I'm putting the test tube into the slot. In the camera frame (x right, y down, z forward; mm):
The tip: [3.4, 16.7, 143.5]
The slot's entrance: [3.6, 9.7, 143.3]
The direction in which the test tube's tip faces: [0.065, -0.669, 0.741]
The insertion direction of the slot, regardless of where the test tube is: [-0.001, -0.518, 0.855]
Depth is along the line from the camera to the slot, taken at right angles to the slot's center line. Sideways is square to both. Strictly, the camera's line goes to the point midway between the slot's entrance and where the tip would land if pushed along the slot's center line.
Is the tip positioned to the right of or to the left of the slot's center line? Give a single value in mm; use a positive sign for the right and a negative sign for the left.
-0.5

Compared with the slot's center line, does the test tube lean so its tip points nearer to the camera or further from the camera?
Nearer

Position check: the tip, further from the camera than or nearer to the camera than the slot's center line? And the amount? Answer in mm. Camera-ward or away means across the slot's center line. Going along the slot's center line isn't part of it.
Further, 6.0 mm

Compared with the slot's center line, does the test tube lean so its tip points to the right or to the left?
Right
